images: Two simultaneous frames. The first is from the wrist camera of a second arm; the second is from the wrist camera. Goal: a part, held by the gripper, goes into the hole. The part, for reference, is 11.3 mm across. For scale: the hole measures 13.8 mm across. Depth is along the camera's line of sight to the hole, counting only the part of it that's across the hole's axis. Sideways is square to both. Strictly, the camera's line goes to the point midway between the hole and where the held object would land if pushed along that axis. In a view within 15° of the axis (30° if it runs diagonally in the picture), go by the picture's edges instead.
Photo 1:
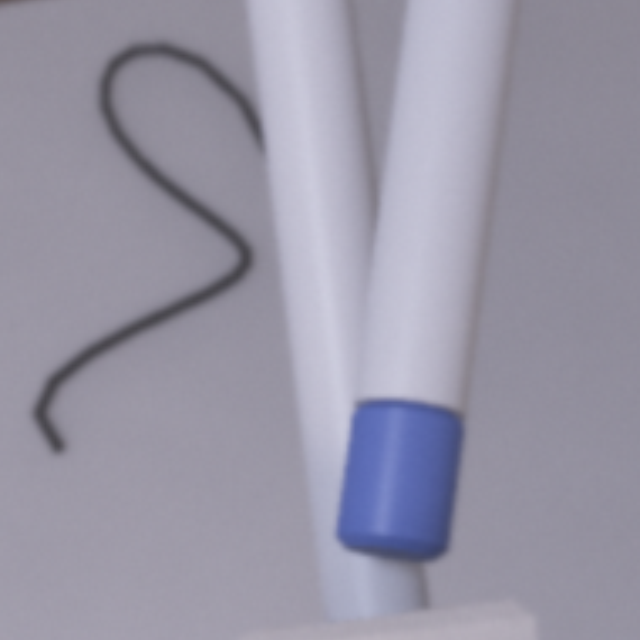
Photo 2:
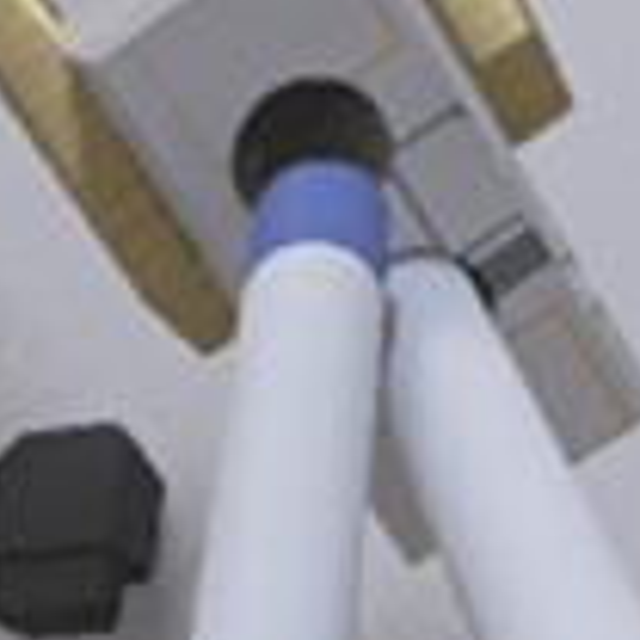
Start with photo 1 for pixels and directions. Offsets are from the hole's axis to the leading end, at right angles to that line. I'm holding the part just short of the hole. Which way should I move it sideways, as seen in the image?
Left.
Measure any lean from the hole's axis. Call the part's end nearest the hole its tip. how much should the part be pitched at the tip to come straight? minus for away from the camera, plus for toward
-5°
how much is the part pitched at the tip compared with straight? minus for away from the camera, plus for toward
+5°
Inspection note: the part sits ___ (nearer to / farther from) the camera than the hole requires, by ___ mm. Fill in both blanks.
Farther from, 3 mm
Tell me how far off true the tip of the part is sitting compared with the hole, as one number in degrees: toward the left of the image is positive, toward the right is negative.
15°
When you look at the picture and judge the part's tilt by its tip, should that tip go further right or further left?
The tip should go further right.
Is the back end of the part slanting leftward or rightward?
It slants rightward.
